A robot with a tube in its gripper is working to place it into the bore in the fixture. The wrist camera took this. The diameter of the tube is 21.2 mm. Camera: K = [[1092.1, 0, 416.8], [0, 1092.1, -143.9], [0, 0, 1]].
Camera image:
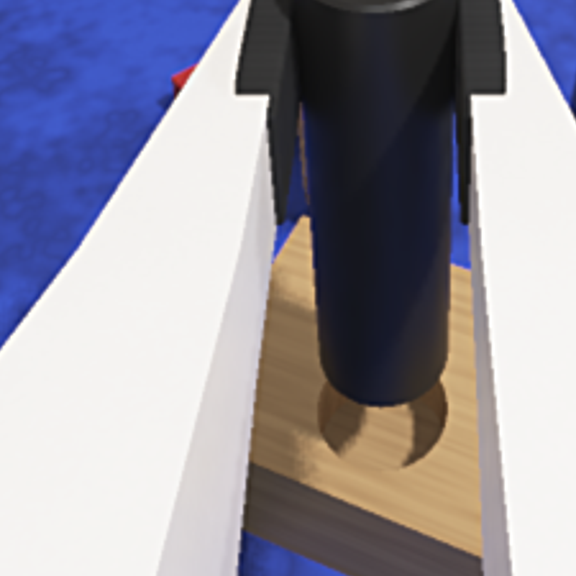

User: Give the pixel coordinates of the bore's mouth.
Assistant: [382, 407]

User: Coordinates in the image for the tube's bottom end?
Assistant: [384, 347]

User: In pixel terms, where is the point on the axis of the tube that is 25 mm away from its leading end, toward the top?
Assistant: [381, 240]

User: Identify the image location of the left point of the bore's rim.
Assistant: [317, 410]

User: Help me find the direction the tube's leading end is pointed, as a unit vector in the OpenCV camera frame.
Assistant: [0.00, 0.87, 0.49]

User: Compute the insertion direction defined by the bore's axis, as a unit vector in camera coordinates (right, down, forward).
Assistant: [0.00, 0.87, 0.50]

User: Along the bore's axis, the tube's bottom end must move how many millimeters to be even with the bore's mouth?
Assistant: 16 mm

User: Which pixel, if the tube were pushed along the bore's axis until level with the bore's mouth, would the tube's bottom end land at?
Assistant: [385, 407]

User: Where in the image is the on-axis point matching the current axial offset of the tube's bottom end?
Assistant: [380, 347]

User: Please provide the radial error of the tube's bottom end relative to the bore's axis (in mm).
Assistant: 1
